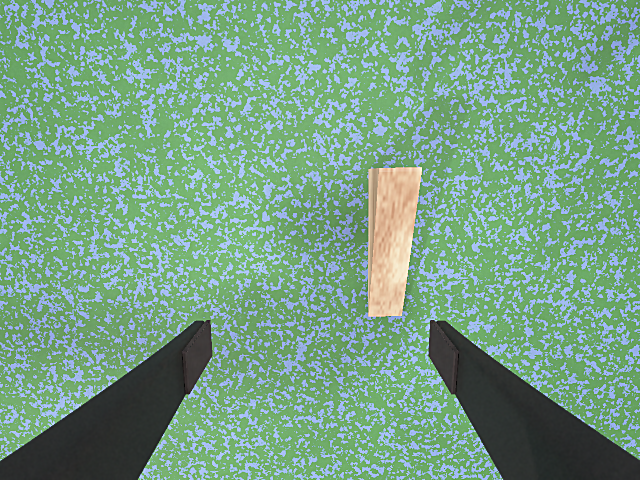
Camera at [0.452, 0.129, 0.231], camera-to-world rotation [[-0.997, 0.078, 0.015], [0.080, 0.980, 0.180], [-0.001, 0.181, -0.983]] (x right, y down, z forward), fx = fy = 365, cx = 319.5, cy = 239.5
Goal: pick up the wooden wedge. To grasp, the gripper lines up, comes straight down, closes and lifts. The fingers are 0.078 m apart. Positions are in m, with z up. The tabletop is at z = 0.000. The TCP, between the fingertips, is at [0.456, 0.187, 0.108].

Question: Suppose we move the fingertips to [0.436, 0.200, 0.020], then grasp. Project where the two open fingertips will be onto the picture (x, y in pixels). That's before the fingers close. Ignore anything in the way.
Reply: [290, 289] and [420, 289]

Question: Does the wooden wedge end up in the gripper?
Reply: No

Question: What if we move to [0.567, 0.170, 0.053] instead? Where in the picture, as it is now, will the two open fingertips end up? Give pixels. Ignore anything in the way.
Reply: [21, 273] and [175, 273]

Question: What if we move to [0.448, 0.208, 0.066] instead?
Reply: [260, 337] and [421, 337]
